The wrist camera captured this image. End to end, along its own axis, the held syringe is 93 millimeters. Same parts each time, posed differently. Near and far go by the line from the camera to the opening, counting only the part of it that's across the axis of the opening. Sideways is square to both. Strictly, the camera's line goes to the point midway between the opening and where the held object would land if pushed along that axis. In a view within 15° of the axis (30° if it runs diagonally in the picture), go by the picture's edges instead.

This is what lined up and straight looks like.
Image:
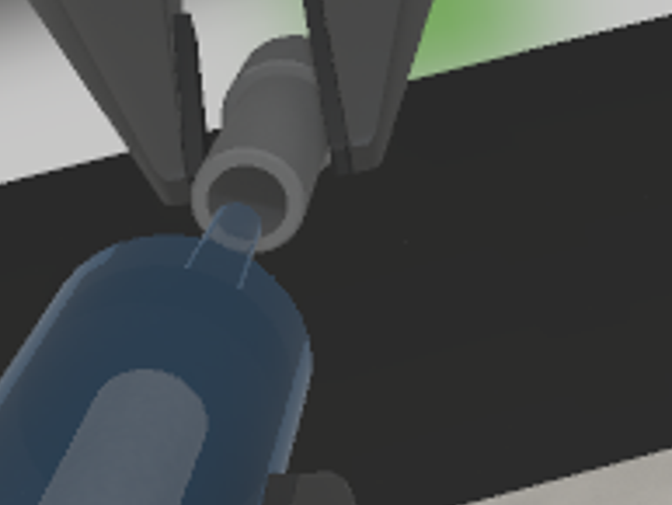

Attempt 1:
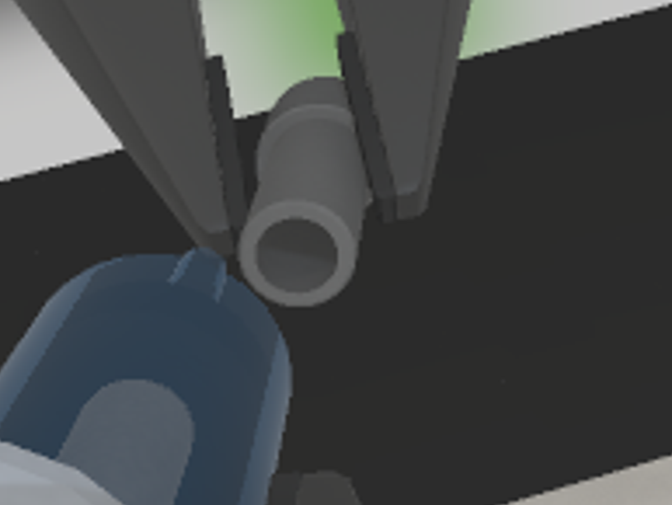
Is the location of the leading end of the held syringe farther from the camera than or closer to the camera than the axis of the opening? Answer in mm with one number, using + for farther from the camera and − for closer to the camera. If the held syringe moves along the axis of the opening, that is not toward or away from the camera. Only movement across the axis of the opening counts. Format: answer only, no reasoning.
4.0

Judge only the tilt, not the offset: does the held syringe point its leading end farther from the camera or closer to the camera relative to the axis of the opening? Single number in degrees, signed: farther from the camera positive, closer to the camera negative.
6.2

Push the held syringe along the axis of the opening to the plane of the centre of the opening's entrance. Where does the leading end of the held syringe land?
(203, 268)

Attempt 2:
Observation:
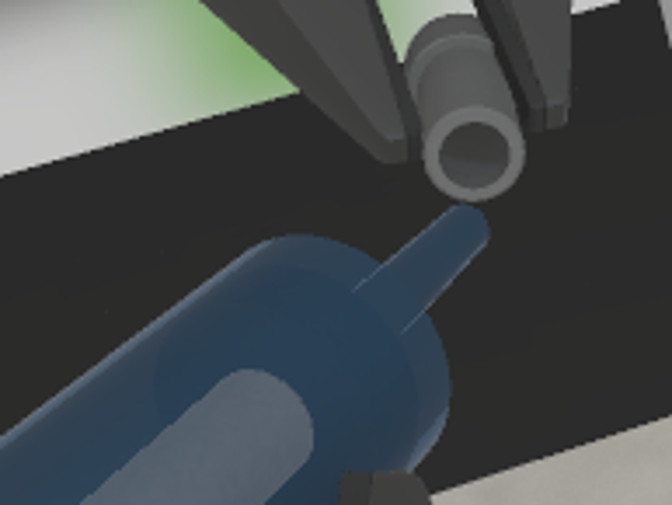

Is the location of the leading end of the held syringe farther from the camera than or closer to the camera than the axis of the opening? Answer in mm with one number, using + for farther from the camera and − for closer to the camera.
-3.4

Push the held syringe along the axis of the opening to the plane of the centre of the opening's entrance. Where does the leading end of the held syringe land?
(452, 128)

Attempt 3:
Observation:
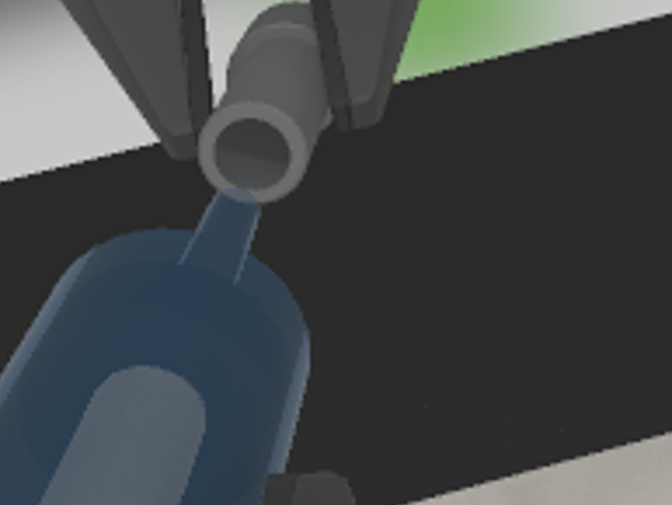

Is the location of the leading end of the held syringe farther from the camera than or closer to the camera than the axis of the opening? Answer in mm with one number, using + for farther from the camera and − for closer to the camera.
0.2

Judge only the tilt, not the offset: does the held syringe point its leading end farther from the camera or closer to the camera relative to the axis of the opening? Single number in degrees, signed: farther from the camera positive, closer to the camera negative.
-1.8

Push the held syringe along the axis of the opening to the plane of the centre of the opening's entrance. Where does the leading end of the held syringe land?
(258, 159)
